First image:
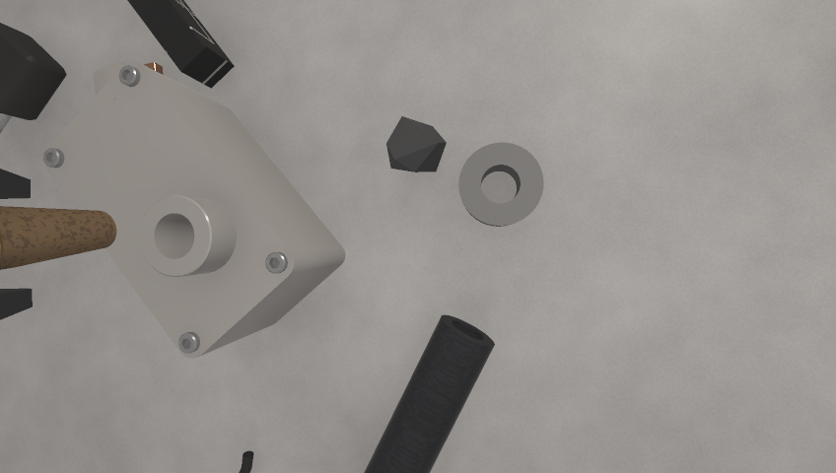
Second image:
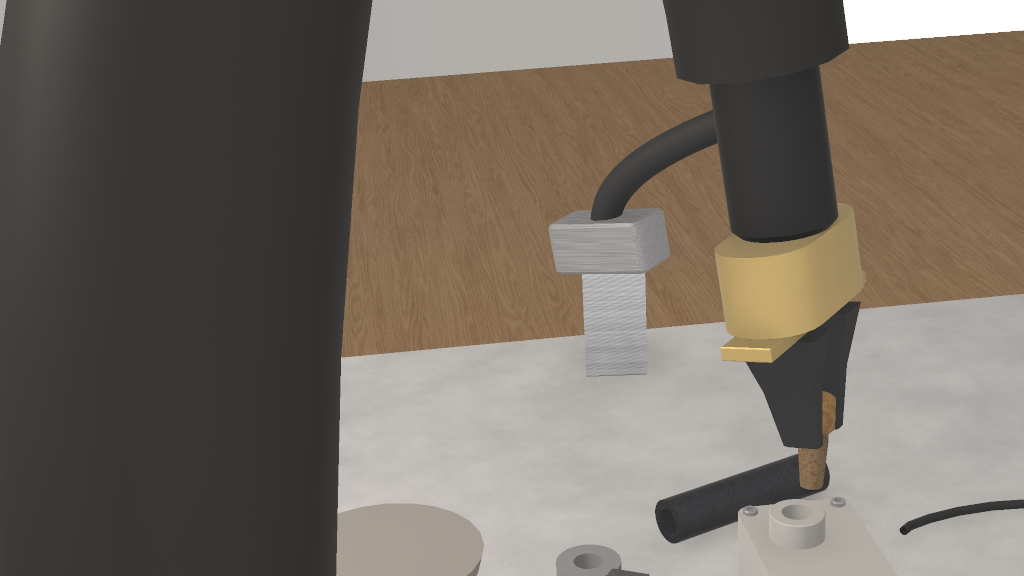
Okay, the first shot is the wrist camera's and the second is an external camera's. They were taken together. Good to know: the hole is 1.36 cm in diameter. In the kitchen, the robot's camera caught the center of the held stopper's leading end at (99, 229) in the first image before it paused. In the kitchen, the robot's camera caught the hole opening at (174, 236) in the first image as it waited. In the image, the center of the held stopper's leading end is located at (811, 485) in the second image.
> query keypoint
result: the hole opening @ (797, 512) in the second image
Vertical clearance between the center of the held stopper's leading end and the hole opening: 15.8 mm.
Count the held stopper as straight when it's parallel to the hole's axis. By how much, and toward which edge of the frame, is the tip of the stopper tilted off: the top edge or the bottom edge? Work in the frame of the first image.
6° toward the top edge
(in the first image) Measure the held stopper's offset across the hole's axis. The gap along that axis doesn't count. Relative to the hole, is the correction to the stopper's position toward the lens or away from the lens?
Toward the lens
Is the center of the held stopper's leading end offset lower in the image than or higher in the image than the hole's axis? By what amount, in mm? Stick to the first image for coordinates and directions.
Higher, 1.6 mm
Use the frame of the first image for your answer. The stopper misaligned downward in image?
No
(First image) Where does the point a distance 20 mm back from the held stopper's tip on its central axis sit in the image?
(4, 237)
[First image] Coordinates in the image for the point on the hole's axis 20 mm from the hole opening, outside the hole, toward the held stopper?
(107, 236)
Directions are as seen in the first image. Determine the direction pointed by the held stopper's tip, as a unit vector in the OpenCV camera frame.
[0.14, -0.10, 0.99]
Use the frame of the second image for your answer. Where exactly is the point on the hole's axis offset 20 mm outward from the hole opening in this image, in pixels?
(797, 471)
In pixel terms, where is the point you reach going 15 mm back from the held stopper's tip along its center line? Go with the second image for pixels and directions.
(812, 452)
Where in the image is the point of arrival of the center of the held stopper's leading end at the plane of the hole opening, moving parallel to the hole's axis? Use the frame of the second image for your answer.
(810, 517)
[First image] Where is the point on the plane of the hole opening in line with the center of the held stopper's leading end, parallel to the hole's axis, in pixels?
(153, 230)
